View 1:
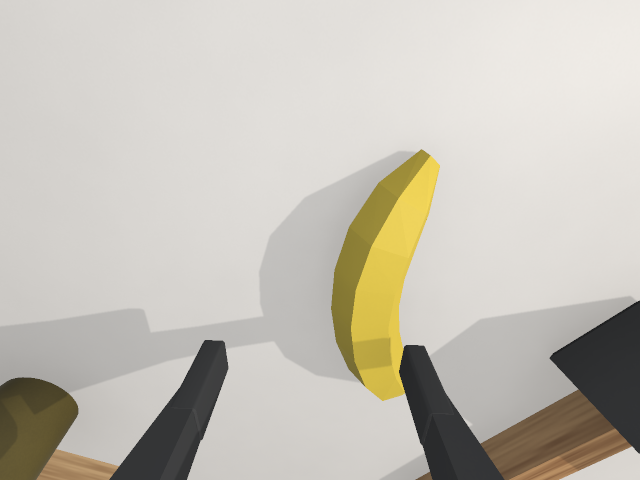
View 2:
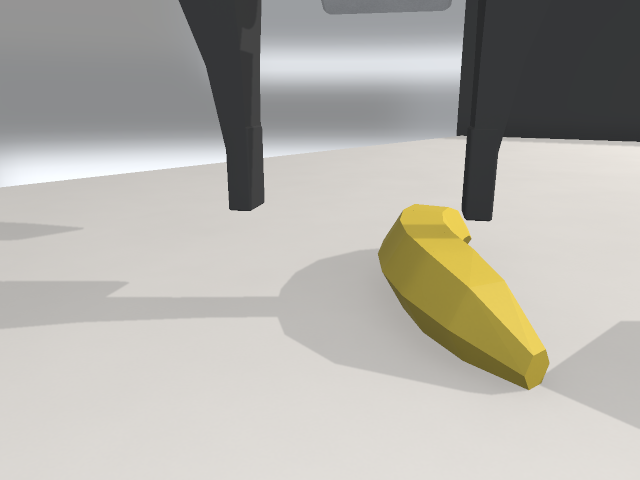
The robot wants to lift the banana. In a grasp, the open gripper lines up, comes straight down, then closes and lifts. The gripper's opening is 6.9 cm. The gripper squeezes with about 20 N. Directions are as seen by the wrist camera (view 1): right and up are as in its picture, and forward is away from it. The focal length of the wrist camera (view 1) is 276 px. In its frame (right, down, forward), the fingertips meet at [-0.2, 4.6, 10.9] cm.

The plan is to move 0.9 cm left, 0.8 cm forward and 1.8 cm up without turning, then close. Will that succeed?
No

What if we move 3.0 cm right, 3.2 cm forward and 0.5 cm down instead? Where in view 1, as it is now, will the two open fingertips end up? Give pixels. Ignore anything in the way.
[305, 338] and [440, 341]

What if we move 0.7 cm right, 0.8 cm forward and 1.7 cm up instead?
[249, 306] and [411, 310]
